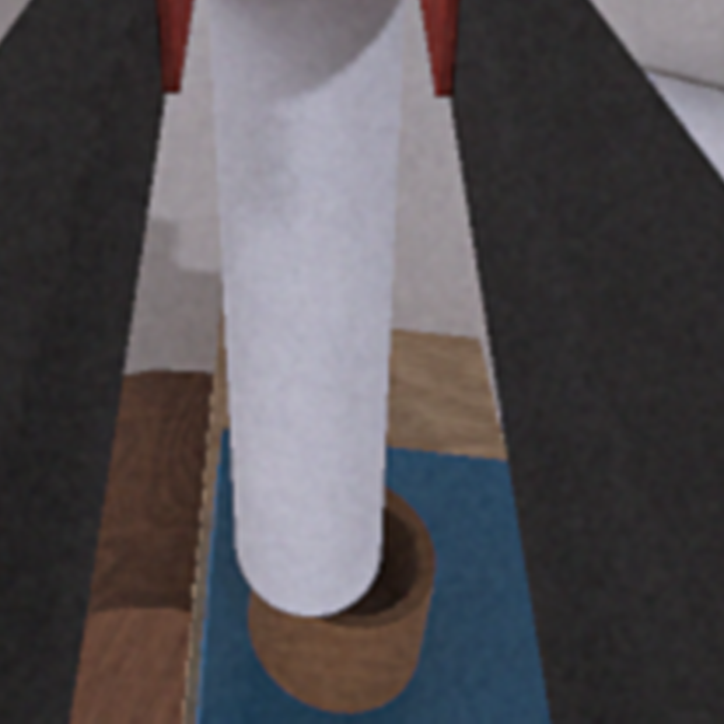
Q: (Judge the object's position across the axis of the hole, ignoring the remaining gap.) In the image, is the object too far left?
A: Yes
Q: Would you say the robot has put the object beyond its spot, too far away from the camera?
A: No
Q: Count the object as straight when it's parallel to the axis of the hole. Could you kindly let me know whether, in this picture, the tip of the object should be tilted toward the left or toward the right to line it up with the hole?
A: The tip should be tilted toward the left.
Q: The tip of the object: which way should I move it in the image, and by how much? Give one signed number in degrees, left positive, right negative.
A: 5.1°
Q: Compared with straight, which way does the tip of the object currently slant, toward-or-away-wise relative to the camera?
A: Away from the camera
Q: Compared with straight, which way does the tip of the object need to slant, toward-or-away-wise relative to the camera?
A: Toward the camera
